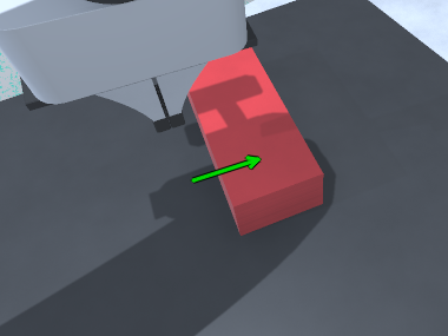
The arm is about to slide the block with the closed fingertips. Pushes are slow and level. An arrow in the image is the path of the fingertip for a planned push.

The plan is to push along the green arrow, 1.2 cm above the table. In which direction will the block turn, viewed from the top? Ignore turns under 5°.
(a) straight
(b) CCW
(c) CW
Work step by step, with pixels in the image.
The push goes from (193, 180) to (258, 159).
In the image, it goes mostly right.
The center of mass is at (244, 125). Projected to the push's height, it's at (245, 131).
The push's line passes below the center of mass.
Pushing right, below the center of mass, turns it counterclockwise.
Answer: b
